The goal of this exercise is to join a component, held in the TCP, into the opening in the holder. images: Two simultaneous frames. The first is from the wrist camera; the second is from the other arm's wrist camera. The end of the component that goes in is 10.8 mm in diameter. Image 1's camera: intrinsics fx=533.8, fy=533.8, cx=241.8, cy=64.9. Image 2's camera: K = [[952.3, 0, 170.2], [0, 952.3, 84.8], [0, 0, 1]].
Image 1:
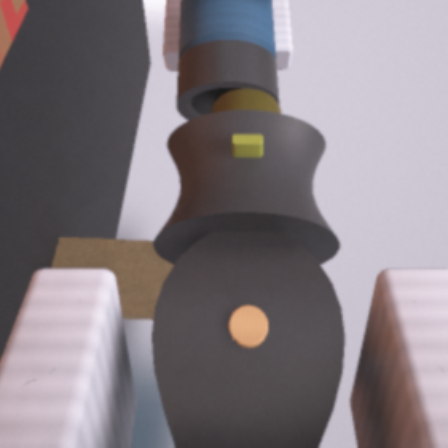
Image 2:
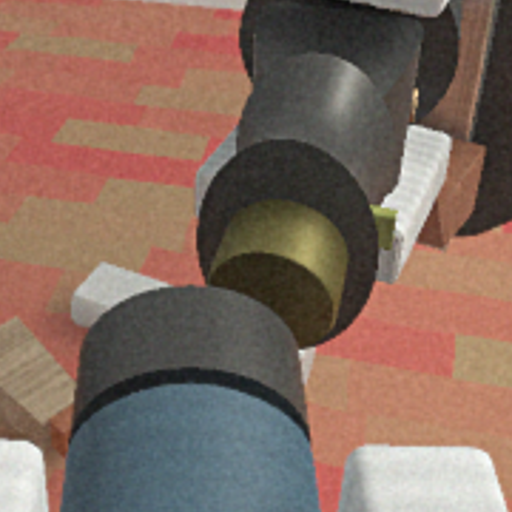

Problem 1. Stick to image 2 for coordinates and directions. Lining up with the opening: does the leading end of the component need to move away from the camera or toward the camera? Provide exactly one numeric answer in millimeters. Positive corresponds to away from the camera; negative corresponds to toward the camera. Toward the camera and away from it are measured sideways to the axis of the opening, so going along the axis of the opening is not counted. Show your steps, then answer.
Image 2: tip at x=269, y=303, opening at x=189, y=366
Image 1: tip at x=246, y=112, opening at x=228, y=107
Let g be the gap along the axis, d the offset away from image 2's camera, and s the offset to the right in image 2
s ≈ 6.6 mm
In image 2 it looks 4.9 mm out along the axis: 0.74 g - 0.67 d + 0.04 s = 4.9
In image 1 it looks 2.8 mm across the axis (right is positive): -1.0 d + 0.07 s = 2.8
Solving: g = 4.1 mm, d = -2.3 mm
Answer: 2.3
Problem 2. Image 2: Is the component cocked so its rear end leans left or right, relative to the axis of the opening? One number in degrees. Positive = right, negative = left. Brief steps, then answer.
Tip at x=269, y=303
50 mm back along its center line: x=348, y=35
If it were straight, that would be at x=239, y=15
The difference has a component of 108.3 px right
At about 8.07 px/mm, that's 108.3 / 8.07 = 13.4 mm
Its rear end leans asin(13.4 / 50) = 16° that way, so its tip points left
Answer: 16
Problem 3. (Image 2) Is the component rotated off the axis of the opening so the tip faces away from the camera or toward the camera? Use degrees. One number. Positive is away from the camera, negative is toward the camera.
-3
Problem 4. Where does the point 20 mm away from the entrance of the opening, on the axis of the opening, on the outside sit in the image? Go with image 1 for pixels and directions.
x=229, y=227
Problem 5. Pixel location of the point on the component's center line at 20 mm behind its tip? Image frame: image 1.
x=246, y=230
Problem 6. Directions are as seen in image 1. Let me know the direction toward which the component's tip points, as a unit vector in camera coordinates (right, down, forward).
[0.00, -0.68, 0.73]
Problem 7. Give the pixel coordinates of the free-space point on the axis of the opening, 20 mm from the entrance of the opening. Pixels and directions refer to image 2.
x=188, y=205
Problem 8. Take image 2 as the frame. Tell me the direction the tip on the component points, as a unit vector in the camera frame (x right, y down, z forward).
[-0.28, 0.47, -0.83]
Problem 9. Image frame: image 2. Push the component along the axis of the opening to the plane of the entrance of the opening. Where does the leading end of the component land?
x=273, y=342
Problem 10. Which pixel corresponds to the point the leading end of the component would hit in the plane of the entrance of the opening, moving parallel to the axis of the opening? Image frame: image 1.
x=245, y=88
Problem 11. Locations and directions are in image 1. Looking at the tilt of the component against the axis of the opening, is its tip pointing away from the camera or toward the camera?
Away
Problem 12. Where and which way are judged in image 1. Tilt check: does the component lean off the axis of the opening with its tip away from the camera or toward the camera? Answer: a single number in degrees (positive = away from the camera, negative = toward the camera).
16
